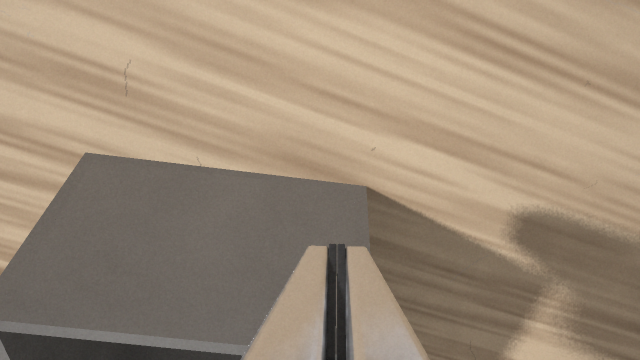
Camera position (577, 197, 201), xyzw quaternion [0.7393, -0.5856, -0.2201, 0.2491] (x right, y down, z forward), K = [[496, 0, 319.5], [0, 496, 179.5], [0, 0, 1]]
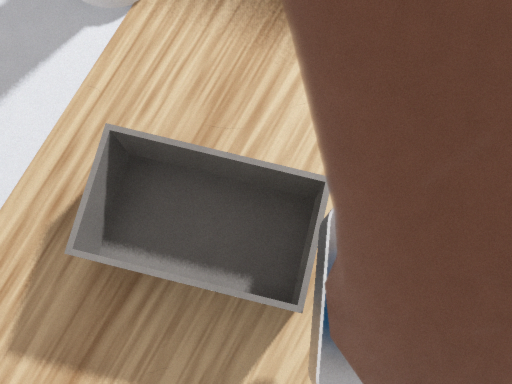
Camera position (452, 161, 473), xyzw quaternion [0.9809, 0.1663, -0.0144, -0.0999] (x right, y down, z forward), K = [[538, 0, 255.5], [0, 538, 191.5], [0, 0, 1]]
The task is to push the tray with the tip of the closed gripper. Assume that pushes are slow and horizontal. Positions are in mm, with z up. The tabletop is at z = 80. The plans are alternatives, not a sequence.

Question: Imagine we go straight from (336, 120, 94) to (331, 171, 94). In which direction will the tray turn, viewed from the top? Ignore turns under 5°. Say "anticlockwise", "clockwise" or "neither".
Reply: clockwise

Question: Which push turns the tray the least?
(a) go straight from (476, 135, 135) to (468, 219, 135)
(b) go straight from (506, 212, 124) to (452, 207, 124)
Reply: (b)
